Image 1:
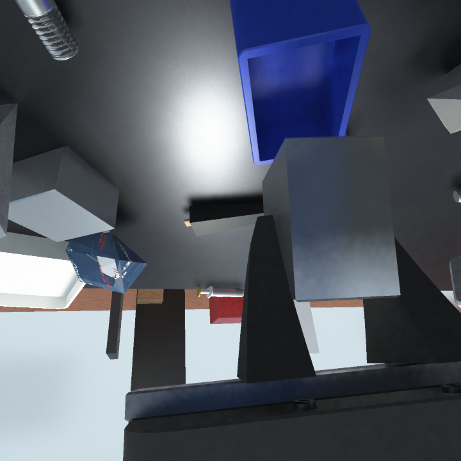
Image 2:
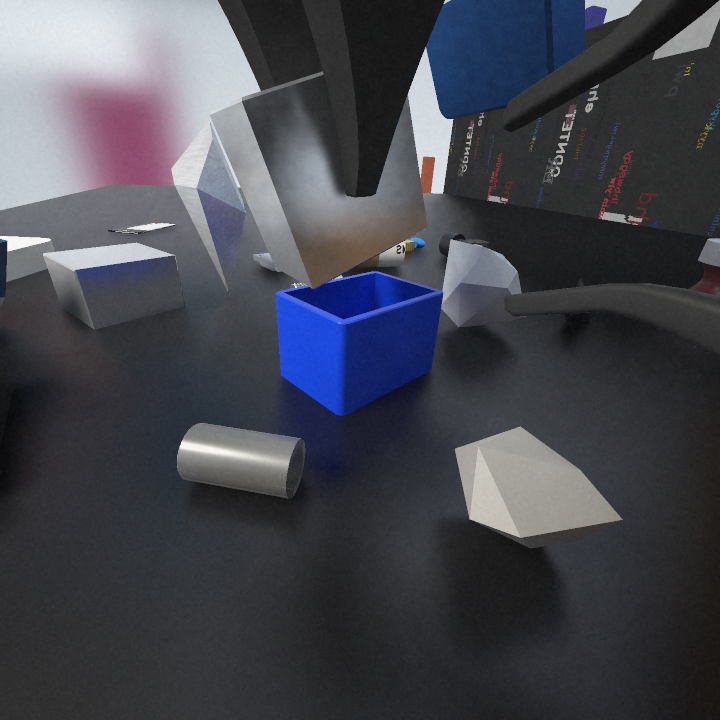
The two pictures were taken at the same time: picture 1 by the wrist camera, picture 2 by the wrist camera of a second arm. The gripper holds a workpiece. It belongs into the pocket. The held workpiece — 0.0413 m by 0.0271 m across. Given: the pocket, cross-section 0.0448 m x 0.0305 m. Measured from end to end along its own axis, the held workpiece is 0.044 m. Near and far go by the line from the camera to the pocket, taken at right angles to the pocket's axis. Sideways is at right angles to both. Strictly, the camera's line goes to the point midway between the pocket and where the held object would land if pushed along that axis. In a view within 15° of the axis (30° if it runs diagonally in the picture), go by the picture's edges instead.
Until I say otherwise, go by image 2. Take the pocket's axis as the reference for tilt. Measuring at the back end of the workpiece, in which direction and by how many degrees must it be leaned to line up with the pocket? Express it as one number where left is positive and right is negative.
-17°

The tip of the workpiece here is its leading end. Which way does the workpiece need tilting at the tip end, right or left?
Left

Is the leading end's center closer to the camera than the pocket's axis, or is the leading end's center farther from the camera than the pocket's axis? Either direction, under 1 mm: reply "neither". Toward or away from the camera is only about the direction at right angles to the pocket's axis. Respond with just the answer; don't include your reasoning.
Closer

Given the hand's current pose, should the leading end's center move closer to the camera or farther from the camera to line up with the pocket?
Farther

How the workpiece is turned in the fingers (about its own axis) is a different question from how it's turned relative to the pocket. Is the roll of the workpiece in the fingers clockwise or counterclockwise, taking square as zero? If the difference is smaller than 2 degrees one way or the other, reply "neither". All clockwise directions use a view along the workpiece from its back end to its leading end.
neither

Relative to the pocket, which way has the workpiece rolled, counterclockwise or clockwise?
Clockwise

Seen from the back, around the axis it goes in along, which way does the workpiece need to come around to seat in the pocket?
Counterclockwise

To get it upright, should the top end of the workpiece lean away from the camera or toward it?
away

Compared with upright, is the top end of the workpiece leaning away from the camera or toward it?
toward
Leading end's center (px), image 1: [310, 162]
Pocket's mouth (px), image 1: [299, 111]
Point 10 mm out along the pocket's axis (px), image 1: [305, 133]
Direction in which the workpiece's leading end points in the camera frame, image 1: [-0.04, -0.99, 0.12]
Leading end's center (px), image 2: [349, 250]
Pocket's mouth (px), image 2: [362, 291]
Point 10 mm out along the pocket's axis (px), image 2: [364, 263]
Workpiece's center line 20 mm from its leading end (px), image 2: [330, 183]
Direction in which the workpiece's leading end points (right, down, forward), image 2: [0.26, 0.76, 0.60]
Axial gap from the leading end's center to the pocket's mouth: 15.4 mm
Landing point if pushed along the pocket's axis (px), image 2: [348, 297]
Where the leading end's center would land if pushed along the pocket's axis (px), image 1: [302, 128]
